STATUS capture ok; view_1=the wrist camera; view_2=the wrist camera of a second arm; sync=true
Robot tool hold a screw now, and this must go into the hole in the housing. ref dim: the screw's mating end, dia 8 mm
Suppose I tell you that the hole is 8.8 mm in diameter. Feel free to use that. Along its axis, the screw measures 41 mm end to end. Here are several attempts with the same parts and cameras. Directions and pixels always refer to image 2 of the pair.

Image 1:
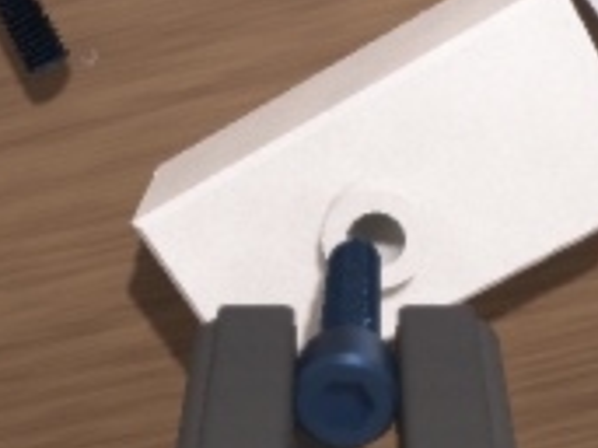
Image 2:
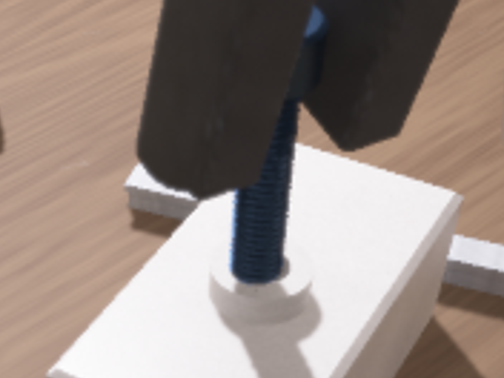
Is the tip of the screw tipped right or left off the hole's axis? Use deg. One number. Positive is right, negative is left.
1
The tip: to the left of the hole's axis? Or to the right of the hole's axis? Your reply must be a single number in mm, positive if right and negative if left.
-0.9
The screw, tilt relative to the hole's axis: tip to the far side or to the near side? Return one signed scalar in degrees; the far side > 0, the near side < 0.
1
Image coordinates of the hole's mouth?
(261, 265)

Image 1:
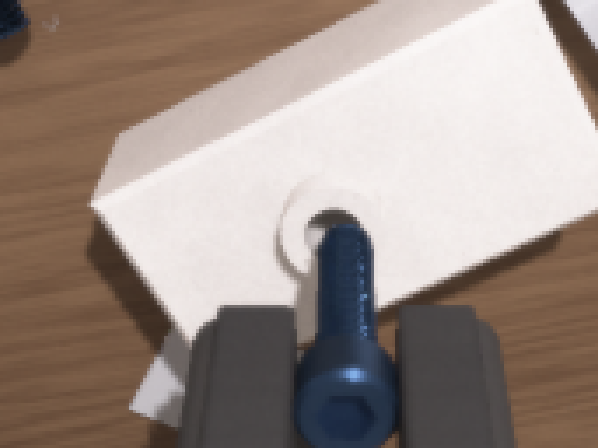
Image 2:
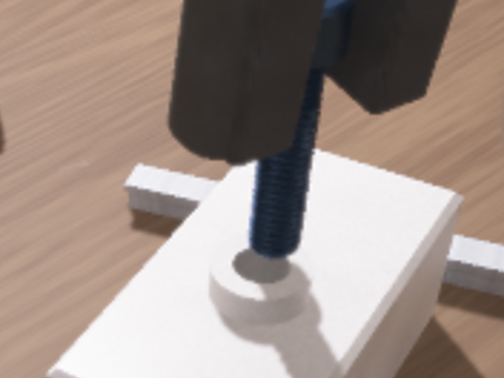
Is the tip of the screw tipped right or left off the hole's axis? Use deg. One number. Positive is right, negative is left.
0
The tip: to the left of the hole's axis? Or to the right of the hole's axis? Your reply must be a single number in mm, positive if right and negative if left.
1.4
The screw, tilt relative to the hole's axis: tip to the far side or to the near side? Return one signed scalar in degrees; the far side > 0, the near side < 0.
0
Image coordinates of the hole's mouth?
(261, 265)
